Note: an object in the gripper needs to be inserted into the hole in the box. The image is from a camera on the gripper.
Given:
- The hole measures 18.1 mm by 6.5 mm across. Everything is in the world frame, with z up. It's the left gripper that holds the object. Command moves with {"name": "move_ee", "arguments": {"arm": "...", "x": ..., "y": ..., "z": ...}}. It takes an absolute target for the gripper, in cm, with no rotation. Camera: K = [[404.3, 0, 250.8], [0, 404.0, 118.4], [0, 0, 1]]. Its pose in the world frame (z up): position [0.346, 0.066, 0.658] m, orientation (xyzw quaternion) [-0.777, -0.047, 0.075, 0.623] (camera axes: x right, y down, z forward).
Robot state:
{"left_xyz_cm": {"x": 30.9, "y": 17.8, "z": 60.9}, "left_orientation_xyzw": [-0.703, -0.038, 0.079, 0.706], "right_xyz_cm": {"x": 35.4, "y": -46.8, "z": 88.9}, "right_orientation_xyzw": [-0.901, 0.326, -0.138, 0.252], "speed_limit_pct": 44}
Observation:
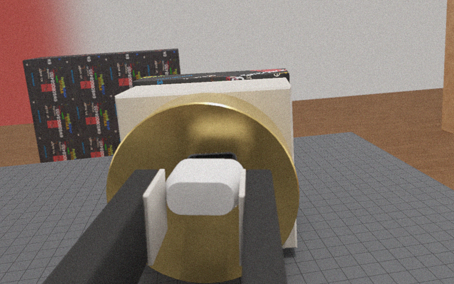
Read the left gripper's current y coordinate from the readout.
17.8 cm
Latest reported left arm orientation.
[-0.703, -0.038, 0.079, 0.706]
